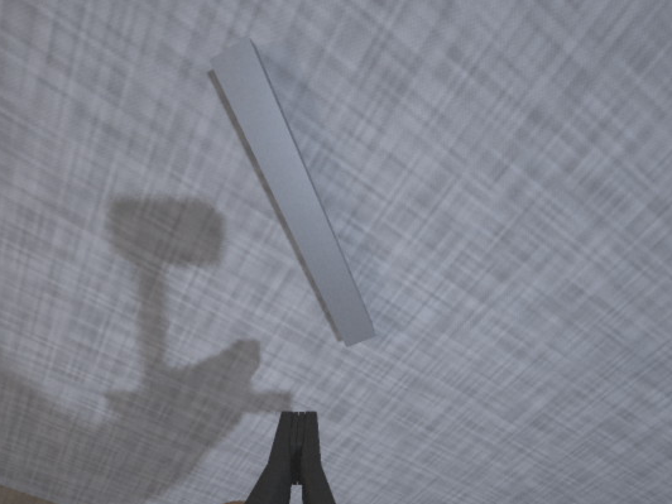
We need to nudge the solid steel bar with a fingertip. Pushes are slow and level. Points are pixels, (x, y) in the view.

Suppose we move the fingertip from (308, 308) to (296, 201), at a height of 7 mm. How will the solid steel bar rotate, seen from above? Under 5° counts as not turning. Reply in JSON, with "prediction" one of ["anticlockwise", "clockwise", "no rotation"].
{"prediction": "no rotation"}
